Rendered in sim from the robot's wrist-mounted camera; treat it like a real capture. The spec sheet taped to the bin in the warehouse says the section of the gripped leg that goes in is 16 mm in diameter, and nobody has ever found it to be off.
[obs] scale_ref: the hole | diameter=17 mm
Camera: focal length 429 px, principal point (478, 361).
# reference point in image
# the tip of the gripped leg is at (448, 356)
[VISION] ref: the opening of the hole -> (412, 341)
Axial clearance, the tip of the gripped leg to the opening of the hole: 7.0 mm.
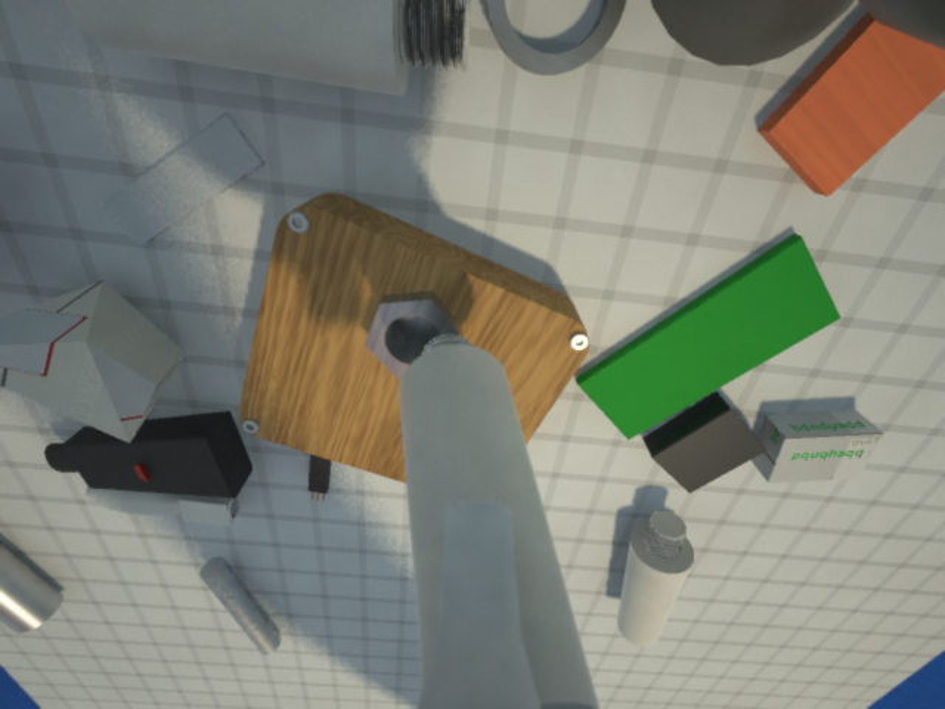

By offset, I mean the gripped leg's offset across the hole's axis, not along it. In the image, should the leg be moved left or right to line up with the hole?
Left
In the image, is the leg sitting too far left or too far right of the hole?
Right
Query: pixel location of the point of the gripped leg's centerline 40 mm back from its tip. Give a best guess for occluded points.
(466, 460)
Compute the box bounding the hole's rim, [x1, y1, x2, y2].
[384, 315, 441, 365]
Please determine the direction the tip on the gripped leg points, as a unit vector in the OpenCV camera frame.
[-0.16, -0.56, 0.81]
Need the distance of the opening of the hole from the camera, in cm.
13.1 cm
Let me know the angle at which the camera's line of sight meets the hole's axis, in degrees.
30°
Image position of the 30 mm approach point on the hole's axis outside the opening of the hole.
(396, 400)
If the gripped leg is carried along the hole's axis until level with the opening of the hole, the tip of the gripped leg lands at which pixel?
(449, 344)
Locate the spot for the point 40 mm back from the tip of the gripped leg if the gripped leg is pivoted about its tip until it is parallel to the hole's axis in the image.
(436, 453)
